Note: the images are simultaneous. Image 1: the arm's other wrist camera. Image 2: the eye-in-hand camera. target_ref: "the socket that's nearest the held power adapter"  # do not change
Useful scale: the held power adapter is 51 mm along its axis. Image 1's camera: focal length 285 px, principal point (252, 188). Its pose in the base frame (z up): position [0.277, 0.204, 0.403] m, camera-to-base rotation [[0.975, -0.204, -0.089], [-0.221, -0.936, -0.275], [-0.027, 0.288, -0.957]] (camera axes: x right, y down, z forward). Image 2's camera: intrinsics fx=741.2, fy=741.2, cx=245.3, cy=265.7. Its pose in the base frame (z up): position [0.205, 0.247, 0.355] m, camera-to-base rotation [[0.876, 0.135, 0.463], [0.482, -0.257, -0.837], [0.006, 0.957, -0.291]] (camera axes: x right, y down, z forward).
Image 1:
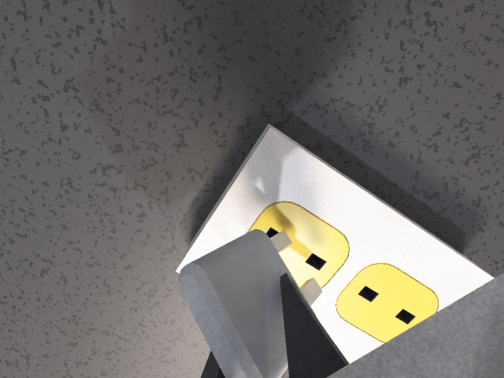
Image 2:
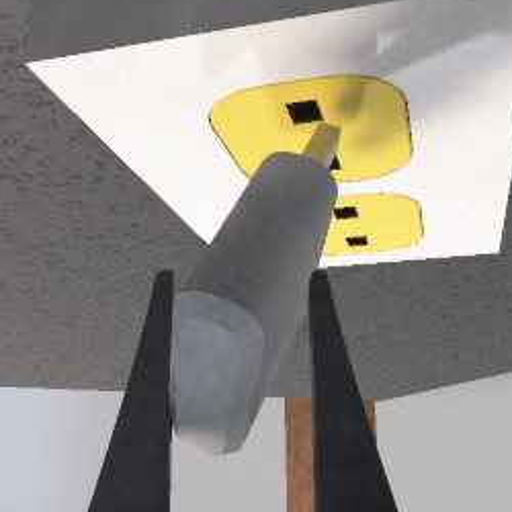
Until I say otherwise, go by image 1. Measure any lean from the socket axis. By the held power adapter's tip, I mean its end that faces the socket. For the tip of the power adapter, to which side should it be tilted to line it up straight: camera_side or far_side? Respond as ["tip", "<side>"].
["tip", "camera_side"]
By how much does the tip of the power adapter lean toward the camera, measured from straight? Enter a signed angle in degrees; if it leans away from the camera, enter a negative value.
-12.8°
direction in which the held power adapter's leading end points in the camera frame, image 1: [0.58, -0.19, 0.79]
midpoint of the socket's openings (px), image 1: (295, 249)
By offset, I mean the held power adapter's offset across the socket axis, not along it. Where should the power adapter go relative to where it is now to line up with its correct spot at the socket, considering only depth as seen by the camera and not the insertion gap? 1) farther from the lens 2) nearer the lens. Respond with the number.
2
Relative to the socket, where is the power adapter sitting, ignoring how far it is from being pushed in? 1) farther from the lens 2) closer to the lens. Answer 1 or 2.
1
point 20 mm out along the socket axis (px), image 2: (319, 239)
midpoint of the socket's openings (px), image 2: (315, 139)
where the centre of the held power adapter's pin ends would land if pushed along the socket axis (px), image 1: (297, 250)
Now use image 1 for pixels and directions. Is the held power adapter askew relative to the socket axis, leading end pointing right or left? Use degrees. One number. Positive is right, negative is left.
+32.2
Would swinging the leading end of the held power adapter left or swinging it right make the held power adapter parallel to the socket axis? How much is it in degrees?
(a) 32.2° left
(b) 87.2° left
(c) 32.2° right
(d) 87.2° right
a
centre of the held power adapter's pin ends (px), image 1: (300, 261)
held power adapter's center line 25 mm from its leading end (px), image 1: (266, 290)
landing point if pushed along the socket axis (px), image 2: (316, 142)
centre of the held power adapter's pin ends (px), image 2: (318, 182)
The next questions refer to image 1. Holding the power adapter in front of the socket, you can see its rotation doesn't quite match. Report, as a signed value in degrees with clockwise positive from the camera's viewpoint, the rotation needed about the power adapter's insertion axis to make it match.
-16.4 degrees
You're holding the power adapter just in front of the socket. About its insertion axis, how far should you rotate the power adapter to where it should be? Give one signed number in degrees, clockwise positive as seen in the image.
-16.4°
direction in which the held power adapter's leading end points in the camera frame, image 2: [0.39, -0.67, 0.63]
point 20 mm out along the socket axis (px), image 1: (301, 276)
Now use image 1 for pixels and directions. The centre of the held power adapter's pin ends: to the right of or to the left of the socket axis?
right
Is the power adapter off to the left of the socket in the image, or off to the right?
It's off to the right.
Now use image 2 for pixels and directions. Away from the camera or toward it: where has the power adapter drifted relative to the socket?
Away from it
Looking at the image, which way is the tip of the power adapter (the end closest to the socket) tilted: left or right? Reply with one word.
right
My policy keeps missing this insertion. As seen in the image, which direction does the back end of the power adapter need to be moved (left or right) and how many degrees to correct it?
Right, 20.2 degrees
